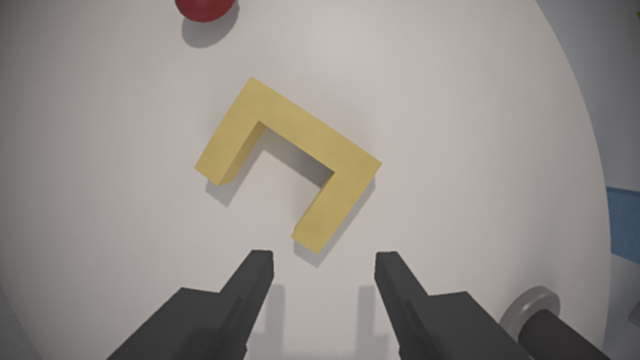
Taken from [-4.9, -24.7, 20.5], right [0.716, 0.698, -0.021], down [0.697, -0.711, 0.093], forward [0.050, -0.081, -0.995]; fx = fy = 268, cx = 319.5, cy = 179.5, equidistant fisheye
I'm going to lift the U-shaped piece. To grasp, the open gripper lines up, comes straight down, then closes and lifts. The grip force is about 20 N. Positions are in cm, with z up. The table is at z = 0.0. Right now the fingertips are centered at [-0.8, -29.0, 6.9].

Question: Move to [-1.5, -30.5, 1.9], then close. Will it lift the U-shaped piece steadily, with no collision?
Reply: No

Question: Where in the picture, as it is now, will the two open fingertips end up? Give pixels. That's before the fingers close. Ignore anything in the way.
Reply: [267, 244] and [342, 245]

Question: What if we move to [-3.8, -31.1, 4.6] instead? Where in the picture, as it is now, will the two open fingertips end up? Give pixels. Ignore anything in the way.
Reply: [227, 238] and [311, 242]

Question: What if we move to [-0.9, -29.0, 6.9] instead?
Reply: [272, 263] and [373, 264]
